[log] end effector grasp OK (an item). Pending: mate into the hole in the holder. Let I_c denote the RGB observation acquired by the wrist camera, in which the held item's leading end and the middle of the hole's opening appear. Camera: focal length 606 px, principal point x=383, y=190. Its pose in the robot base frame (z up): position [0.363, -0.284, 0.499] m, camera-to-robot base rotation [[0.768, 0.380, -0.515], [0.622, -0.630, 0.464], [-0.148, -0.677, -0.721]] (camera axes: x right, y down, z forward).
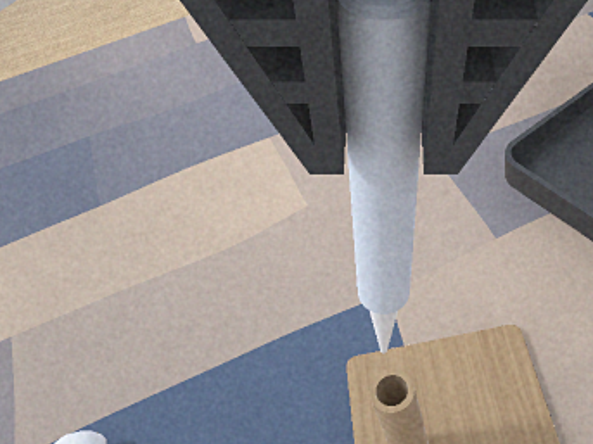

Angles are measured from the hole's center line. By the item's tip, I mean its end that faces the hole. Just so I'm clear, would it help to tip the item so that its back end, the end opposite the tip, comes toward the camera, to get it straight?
No
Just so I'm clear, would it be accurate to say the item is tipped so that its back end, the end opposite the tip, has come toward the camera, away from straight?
Yes
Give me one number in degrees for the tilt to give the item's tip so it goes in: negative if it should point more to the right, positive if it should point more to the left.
-7°
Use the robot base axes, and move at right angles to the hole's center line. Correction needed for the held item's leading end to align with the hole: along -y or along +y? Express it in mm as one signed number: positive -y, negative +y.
2.8
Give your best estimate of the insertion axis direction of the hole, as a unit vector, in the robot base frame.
[0.00, 0.00, -1.00]
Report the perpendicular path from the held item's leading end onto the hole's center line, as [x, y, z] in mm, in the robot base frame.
[2.2, -2.8, 0.0]
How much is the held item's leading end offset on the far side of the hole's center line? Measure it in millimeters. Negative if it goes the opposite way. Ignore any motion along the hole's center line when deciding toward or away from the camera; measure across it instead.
3.4
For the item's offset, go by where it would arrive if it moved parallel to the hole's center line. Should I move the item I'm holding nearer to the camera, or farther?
I should move it nearer.
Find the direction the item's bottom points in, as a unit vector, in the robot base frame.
[-0.18, -0.01, -0.98]
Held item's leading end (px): x=383, y=350
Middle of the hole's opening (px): x=391, y=390
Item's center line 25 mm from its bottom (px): x=383, y=303
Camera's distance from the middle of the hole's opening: 16.2 cm
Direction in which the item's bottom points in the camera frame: [0.00, 0.60, 0.80]
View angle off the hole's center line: 26°
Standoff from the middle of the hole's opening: 14.2 mm
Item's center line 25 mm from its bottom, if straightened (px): x=366, y=293
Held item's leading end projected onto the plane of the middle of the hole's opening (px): x=391, y=377
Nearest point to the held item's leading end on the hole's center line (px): x=383, y=364
